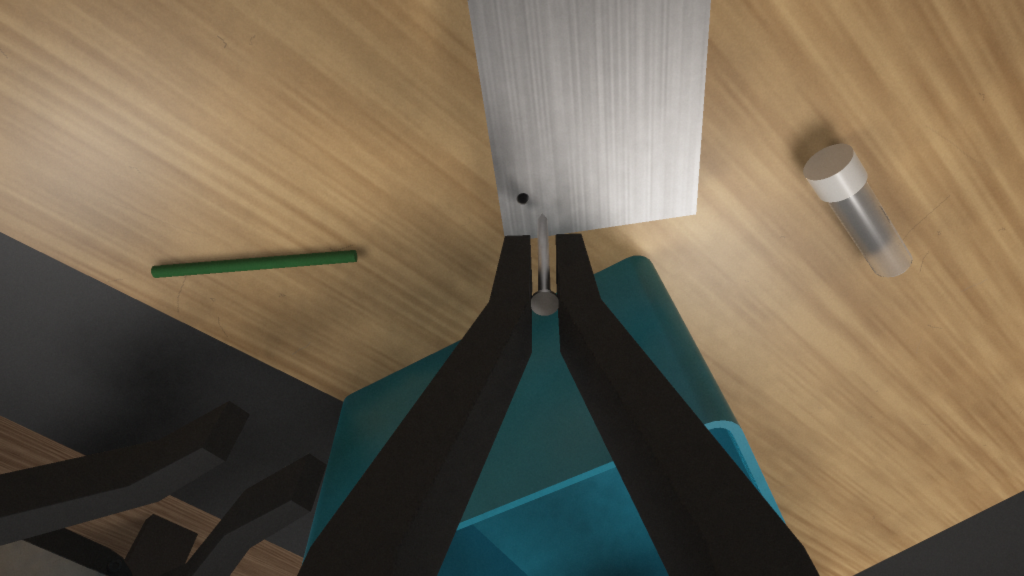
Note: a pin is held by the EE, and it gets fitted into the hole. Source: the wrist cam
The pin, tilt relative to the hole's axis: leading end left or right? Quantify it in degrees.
Right, 5.7 deg

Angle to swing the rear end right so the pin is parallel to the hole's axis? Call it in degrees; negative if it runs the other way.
5.7

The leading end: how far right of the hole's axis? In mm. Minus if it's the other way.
4.6

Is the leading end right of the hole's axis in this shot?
Yes

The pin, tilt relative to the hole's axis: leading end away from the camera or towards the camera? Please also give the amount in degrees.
Away, 1.4 deg

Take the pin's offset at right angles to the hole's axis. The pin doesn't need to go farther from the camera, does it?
No, it doesn't.

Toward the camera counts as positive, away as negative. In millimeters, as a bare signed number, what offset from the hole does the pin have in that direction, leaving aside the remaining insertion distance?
-4.9

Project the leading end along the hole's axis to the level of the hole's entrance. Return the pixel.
[541, 209]

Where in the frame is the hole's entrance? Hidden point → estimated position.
[522, 198]

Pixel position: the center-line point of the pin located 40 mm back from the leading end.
[544, 288]

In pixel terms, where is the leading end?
[542, 214]

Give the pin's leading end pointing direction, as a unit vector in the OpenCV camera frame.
[0.03, -0.57, 0.82]

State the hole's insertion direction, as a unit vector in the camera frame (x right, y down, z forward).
[-0.07, -0.57, 0.82]

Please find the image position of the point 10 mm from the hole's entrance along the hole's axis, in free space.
[525, 213]
